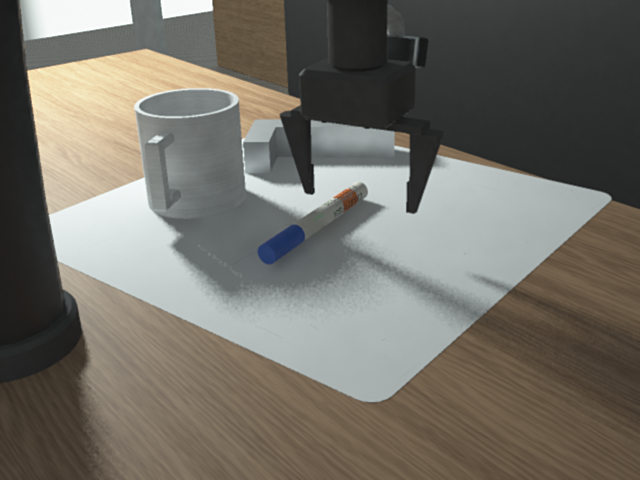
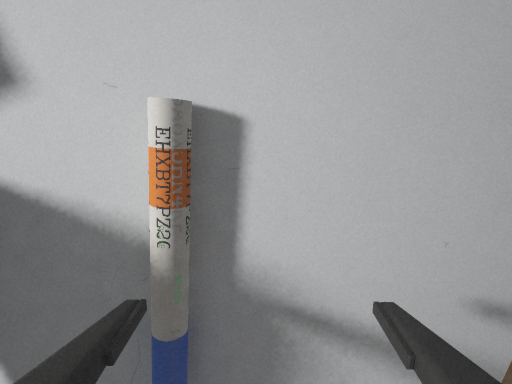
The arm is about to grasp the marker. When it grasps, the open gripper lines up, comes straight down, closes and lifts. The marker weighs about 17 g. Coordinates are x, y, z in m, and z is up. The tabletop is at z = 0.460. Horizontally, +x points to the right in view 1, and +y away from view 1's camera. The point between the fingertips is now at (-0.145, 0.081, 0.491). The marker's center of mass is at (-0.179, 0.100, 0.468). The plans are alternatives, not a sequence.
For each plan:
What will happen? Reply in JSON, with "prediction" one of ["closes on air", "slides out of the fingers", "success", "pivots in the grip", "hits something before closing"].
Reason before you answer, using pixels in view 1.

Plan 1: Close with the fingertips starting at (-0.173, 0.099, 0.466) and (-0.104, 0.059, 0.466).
Open fingertips: (323, 223) and (415, 242)
Their height above the table: 0.006 m
Way in: a finger hits the marker at (317, 210).
Answer: {"prediction": "hits something before closing"}

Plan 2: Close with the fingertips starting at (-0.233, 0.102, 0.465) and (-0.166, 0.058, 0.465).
Open fingertips: (250, 224) and (333, 246)
Their height above the table: 0.005 m
Way in: clear.
The fingers overlap it by 0.011 m from their tips.
Width at the pads: 0.016 m
Once gripped, the pads press on it head-on.
Weight: about 17 g
Center of mass: (316, 219), 0.029 m horizontally from the middle of where it's gripped
The pads can hold that.
Answer: {"prediction": "success"}

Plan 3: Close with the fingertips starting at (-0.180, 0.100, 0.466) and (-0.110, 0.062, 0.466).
Open fingertips: (314, 222) and (406, 241)
Their height above the table: 0.006 m
Way in: a finger hits the marker at (312, 212).
Answer: {"prediction": "hits something before closing"}

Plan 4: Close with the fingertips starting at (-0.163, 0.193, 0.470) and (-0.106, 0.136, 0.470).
Open fingertips: (334, 174) and (402, 197)
Their height above the table: 0.010 m
Way in: clear.
Between the pads: nothing. They close 0.004 m to the side of it.
Answer: {"prediction": "closes on air"}

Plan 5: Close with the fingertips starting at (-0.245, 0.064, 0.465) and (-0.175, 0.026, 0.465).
Open fingertips: (230, 245) and (322, 265)
Their height above the table: 0.005 m
Way in: clear.
The fingers overlap it by 0.011 m from their tips.
Width at the pads: 0.015 m
Once gripped, the pads press on it head-on.
Weight: about 17 g
Center of mass: (316, 219), 0.063 m horizontally from the middle of where it's gripped
The pads can hold that.
Answer: {"prediction": "success"}

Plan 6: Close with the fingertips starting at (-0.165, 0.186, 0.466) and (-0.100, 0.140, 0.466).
Open fingertips: (331, 182) and (409, 200)
Their height above the table: 0.006 m
Way in: clear.
Between the pads: nothing. They close 0.005 m to the side of it.
Answer: {"prediction": "closes on air"}

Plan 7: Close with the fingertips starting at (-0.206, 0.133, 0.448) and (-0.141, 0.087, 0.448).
Open fingertips: (285, 226) and (364, 248)
Their height above the table: -0.012 m
Way in: a finger hits the table at (367, 234).
Answer: {"prediction": "hits something before closing"}
